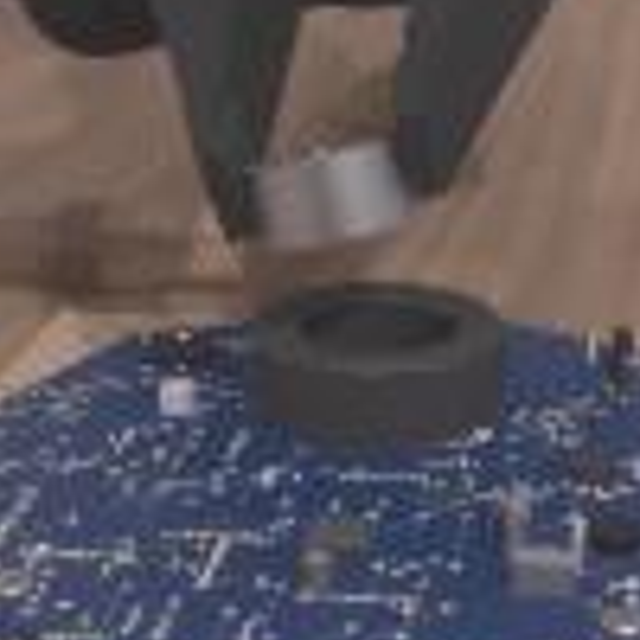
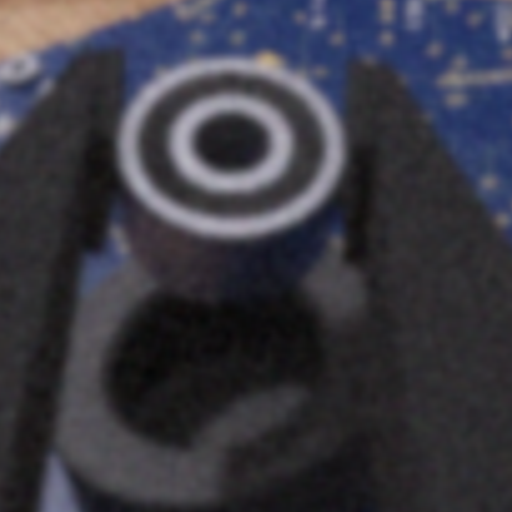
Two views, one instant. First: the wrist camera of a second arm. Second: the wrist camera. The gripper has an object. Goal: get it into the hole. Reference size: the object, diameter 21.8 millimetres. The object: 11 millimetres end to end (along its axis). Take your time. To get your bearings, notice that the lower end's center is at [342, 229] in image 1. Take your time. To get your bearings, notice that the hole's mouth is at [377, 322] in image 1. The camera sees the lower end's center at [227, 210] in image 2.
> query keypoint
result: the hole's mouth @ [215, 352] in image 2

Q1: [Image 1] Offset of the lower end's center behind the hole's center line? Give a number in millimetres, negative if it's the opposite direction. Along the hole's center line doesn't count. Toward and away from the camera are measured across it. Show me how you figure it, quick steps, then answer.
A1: Image 1: lower end at [342, 229], hole at [377, 322]
Image 2: lower end at [227, 210], hole at [215, 352]
Let g be the gap along the axis, d the offset away from image 1's camera, and s the offset to the right in image 1
s ≈ -4.5 mm
In image 1 it looks 12.2 mm out along the axis: 0.94 g + 0.34 d = 12.2
In image 2 it looks 12.5 mm out along the axis: 0.68 g - 0.72 d + 0.12 s = 12.5
Solving: g = 14.6 mm, d = -4.4 mm
=> -4.4
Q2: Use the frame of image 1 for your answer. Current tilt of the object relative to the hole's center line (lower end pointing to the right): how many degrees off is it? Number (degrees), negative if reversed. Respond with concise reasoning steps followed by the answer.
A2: Lower end at [342, 229]
10 mm back along its center line: [324, 154]
If it were straight, that would be at [341, 154]
The difference has a component of 17.0 px to the left
At about 7.65 px/mm, that's 17.0 / 7.65 = 2.2 mm
Its upper end leans asin(2.2 / 10) = 13° that way, so its lower end points to the right
=> 13
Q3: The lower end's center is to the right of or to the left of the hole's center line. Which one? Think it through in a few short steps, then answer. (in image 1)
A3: Lower end at [342, 229], hole at [377, 322]
Gap along the axis ≈ 14.6 mm
Pushed straight in, it lands at [345, 333]
Its miss has a component of 32.4 px to the left
Scale that way ≈ 7.18 px/mm
Offset = 32.4 / 7.18 = 4.5 mm
=> left
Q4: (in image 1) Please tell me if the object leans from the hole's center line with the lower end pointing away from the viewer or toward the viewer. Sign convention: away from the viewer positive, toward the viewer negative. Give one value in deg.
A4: -10
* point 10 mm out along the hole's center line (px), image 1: [376, 252]
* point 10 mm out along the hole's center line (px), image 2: [194, 284]
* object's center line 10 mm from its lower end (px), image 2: [231, 146]
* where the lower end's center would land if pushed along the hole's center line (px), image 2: [255, 310]
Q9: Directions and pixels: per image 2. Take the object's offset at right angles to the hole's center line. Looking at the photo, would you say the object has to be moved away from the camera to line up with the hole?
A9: No
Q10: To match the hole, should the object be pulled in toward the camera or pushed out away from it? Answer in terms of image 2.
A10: Pulled in
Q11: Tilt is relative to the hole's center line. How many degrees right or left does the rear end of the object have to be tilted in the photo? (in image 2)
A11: 11° left.
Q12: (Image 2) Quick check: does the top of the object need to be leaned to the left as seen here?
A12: Yes.
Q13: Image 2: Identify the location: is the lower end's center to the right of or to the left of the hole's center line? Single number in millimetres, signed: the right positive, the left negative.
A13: 5.1
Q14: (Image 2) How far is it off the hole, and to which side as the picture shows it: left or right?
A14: 5.1 mm to the right
